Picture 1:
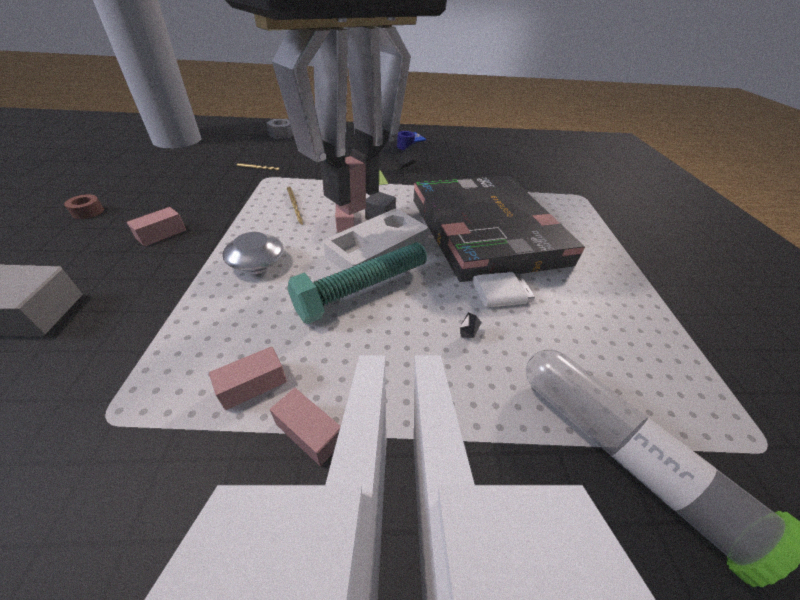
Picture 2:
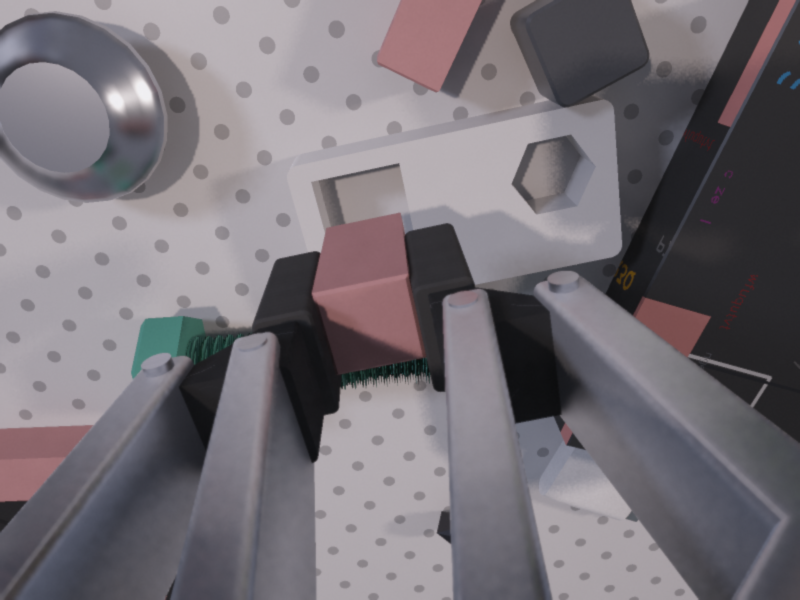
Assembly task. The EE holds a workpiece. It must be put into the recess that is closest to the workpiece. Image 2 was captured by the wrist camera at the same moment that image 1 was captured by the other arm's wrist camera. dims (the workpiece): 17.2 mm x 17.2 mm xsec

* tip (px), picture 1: (350,208)
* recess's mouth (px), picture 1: (350,241)
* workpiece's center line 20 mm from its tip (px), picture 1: (349,184)
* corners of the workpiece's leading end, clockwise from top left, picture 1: (336,207), (352,201), (364,209), (349,215)
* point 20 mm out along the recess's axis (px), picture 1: (349,221)
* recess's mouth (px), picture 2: (365,215)
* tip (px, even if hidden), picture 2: (371,253)
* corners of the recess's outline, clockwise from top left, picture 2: (310,181), (399,162), (416,246), (333,263)
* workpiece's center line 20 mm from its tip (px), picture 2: (371,289)
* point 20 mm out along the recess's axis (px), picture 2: (363,239)
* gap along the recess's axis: 31.5 mm
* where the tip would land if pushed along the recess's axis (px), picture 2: (372,213)
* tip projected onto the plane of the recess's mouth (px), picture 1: (352,240)
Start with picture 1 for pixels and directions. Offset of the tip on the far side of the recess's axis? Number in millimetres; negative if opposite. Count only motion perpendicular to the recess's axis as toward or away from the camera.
1.3
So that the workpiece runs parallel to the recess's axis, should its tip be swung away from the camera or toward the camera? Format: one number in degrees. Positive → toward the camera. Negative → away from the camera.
-0.1
